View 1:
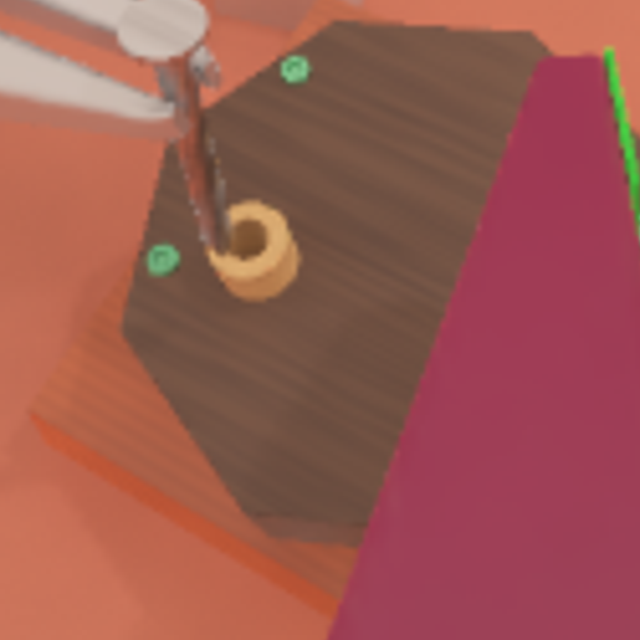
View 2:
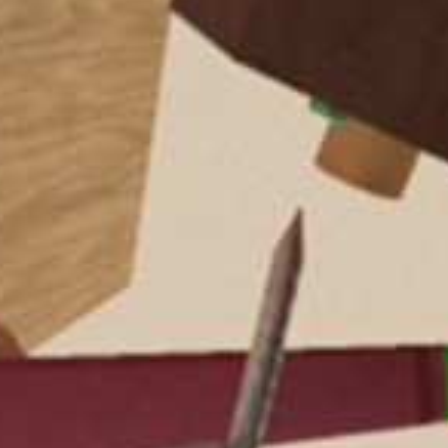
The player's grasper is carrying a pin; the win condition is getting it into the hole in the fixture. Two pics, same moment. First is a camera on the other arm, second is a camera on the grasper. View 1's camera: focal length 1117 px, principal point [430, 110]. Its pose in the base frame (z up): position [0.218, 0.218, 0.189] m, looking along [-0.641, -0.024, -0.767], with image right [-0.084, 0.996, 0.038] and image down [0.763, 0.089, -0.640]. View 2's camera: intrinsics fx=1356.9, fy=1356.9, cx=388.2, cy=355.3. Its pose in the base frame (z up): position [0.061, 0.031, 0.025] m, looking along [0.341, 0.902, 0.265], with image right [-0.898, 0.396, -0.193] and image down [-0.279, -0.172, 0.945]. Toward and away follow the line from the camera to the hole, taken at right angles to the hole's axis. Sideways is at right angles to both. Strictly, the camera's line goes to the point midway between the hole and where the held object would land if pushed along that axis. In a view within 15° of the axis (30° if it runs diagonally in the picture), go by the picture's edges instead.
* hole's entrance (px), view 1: [247, 239]
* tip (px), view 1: [224, 256]
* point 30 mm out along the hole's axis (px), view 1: [197, 143]
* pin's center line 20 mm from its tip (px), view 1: [203, 177]
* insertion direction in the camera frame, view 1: [0.06, 0.49, 0.87]
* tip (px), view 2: [300, 207]
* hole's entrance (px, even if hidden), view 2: [356, 182]
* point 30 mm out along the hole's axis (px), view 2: [269, 390]
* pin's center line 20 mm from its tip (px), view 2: [266, 353]
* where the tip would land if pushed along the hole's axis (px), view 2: [318, 164]
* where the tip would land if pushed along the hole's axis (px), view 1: [233, 272]

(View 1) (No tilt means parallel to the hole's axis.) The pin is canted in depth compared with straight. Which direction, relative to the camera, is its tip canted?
Toward the camera

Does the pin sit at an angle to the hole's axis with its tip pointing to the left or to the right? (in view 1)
left

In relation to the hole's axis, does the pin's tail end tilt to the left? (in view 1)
no

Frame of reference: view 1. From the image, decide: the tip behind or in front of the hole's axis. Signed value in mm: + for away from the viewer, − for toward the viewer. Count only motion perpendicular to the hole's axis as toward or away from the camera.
-3.6

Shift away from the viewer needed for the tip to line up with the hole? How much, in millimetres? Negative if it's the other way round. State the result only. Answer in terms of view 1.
3.6

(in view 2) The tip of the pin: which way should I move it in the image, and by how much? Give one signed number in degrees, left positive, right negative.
-9°

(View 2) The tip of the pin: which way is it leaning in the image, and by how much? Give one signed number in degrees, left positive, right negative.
9°
